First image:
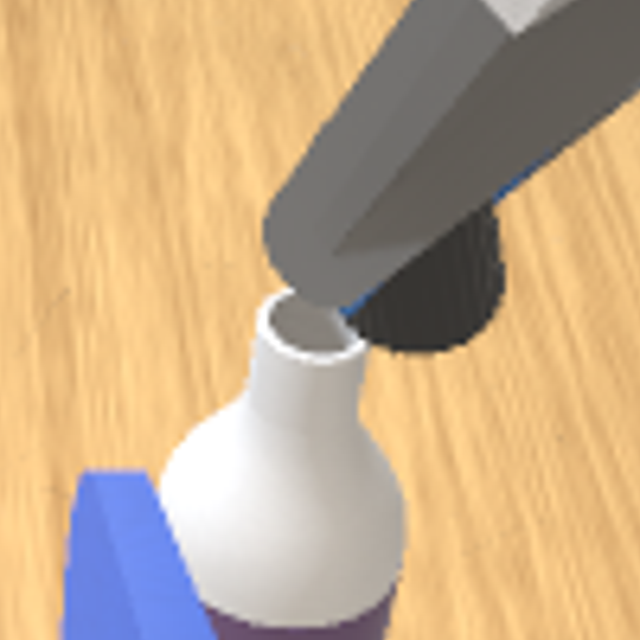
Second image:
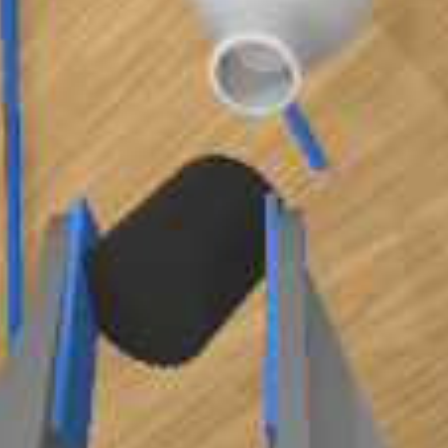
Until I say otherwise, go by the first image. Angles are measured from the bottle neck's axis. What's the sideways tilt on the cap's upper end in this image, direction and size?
Left, 13°

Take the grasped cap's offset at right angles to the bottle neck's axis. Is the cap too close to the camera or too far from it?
Too close

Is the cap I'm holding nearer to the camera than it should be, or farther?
It's nearer than it should be.

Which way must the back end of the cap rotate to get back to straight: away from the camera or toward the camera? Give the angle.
Away from the camera, 15°

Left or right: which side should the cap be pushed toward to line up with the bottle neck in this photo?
left
